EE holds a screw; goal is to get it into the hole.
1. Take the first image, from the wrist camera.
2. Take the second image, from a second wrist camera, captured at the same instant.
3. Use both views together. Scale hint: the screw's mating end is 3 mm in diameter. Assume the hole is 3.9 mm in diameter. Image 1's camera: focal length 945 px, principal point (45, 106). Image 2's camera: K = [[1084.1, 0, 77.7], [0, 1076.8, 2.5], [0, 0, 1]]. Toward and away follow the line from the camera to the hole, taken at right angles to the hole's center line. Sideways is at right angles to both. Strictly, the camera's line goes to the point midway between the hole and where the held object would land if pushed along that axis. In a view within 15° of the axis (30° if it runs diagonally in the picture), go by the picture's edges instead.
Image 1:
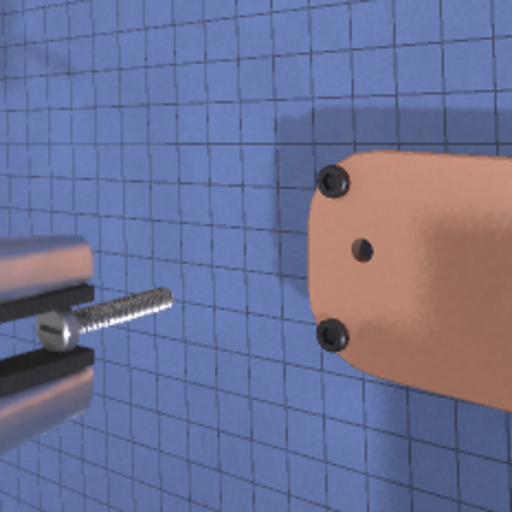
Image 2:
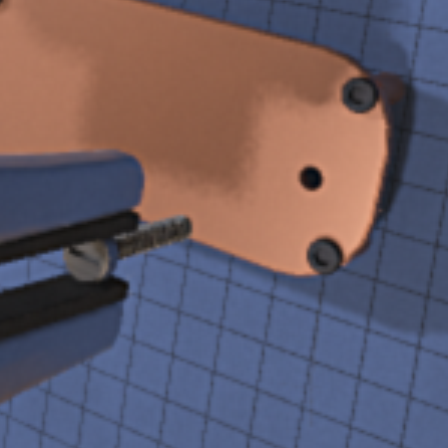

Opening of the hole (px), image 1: (362, 250)
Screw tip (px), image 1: (165, 297)
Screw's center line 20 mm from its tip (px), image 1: (52, 329)
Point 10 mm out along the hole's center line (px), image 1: (326, 257)
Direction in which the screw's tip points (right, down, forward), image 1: [0.75, -0.05, 0.66]
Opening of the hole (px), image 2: (310, 178)
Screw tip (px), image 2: (182, 227)
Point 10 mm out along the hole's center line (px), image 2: (284, 188)
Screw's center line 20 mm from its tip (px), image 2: (85, 255)
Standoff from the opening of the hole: 44.3 mm
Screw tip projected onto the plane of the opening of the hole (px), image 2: (322, 173)
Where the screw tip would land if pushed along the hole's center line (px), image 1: (353, 256)
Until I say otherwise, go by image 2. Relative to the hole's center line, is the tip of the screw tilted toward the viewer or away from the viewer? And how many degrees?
0°
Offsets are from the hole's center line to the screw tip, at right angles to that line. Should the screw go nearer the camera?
No
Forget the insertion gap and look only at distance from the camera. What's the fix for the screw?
Move it away from the camera.
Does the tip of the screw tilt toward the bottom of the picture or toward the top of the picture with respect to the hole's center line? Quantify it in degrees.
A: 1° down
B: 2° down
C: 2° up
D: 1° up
B
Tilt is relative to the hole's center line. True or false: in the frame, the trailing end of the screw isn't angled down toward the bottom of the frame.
True
